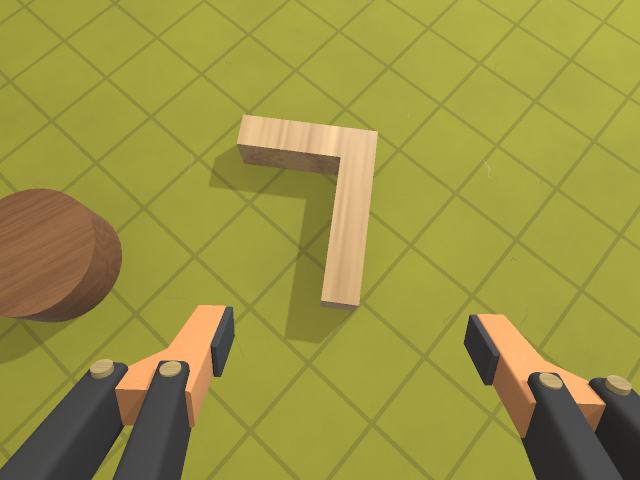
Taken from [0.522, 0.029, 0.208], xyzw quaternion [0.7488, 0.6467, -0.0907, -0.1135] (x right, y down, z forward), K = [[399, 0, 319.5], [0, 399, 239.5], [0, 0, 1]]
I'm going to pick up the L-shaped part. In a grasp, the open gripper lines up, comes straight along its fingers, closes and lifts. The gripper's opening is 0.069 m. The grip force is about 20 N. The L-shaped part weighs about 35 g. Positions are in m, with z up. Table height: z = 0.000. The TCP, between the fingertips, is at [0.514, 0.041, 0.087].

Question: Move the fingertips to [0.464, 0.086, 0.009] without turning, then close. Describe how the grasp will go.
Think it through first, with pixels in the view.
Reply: Open fingertips: [340, 227] and [471, 231]
Their height above the table: 0.009 m
Way in: a finger hits the L-shaped part at [327, 252].
Answer: A finger hits the L-shaped part on the way in.
